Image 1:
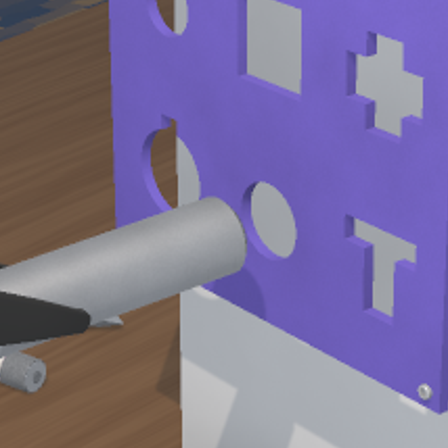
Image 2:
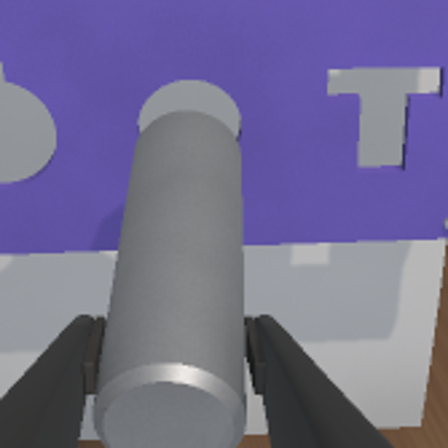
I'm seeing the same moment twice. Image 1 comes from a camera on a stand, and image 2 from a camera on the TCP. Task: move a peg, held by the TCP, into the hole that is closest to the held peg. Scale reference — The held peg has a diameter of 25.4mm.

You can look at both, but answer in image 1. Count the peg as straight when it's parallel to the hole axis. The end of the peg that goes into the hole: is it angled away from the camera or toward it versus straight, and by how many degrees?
Toward the camera, 3°
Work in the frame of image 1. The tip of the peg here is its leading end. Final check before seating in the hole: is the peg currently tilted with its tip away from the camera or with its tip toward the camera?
It is tilted with its tip 3° toward the camera.
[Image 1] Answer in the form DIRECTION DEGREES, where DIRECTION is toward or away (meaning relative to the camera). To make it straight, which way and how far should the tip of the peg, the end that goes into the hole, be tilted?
away 3
